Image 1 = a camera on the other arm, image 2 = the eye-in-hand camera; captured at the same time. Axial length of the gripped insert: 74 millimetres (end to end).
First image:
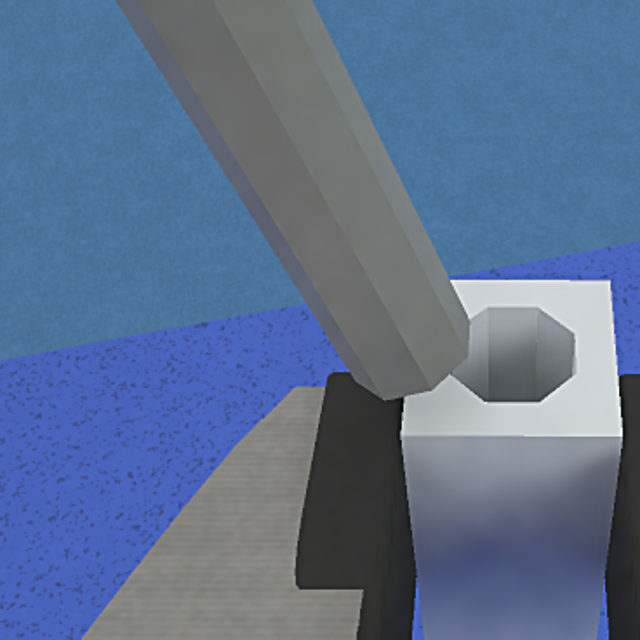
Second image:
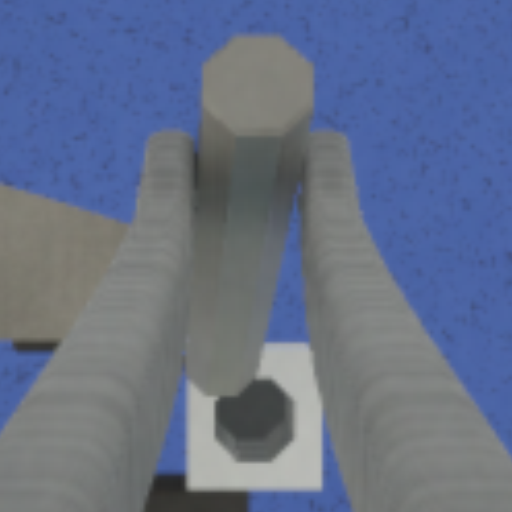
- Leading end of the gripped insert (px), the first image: (415,354)
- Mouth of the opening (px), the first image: (512,352)
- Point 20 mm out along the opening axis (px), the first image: (514,143)
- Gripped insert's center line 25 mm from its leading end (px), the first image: (250,59)
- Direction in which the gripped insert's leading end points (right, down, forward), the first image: [0.30, 0.69, 0.66]
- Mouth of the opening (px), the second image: (254,420)
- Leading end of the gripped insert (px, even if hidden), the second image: (220,362)
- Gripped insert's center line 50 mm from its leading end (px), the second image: (242,200)
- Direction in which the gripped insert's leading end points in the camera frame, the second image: [-0.05, 0.48, 0.88]
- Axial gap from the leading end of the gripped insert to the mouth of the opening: 4.3 mm
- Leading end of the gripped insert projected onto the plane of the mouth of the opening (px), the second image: (220,360)
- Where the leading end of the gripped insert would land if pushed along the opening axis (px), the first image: (418,392)
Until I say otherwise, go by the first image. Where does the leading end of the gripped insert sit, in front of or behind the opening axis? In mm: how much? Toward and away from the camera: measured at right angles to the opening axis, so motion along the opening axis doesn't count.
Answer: In front, 3.6 mm
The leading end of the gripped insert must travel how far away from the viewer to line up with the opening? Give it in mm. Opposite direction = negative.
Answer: 3.6
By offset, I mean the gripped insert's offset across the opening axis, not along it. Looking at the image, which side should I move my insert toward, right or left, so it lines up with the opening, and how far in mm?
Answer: Right, 7.2 mm
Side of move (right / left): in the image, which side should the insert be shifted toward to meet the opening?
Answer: Right
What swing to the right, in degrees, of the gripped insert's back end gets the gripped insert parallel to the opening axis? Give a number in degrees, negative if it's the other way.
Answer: 18
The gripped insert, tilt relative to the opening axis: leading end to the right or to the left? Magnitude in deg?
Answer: Right, 18°
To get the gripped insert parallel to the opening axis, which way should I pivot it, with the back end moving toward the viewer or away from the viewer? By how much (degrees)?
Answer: Toward, 4°
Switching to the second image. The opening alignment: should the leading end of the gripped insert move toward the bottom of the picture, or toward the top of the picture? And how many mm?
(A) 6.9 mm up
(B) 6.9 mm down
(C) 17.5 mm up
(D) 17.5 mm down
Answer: B
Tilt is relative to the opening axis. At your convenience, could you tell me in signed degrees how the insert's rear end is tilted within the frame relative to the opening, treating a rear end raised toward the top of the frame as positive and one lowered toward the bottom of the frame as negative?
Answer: +18°
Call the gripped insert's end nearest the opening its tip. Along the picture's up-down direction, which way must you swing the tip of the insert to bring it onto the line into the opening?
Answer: Upward
